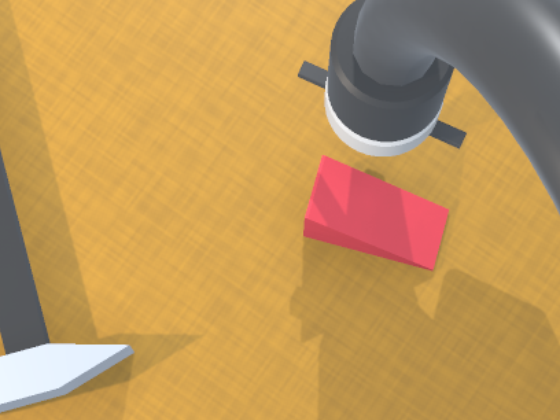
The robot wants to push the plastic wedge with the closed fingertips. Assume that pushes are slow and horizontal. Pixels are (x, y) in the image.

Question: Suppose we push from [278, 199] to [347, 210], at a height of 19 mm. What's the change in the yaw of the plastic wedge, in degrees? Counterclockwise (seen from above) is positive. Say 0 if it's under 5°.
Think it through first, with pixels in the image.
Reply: In the image, it goes mostly right.
The center of mass is at [358, 212].
The push's line passes through the center of mass.
Pushing right, through the center of mass, slides it with almost no turn.
Answer: 0
